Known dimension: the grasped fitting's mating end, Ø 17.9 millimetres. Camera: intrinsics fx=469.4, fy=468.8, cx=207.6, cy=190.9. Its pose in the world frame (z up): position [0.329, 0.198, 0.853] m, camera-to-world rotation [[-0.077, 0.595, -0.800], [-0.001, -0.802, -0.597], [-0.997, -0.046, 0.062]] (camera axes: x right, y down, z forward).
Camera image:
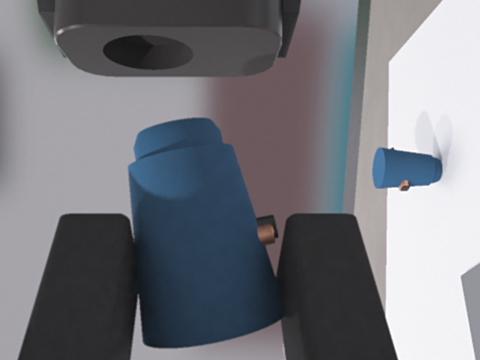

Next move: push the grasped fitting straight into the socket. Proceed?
No. Tilt the grasped fitting's back end 12° to the left, pivoting on its tip. Shift the grasped fitting 5 mm to the left and 2 mm further from the camera. Then push it straight in.
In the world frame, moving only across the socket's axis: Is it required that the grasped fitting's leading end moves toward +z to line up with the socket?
yes
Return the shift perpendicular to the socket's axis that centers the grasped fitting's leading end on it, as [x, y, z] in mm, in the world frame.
[-0.7, -1.1, 5.8]
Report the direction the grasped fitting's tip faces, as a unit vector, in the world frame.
[-0.62, 0.75, 0.25]
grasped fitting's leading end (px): x=174, y=128
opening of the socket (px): x=148, y=54
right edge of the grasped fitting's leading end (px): x=211, y=122
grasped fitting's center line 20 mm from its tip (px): x=194, y=225
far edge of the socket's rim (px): x=149, y=69
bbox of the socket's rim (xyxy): [102, 35, 193, 69]
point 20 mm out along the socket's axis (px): x=147, y=148
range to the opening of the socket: 10.3 cm
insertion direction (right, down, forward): [0.00, -1.00, 0.10]
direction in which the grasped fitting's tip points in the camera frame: [-0.20, -0.98, 0.06]
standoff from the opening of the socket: 16 mm
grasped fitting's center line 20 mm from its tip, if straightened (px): x=174, y=228
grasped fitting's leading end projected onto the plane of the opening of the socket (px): x=175, y=51
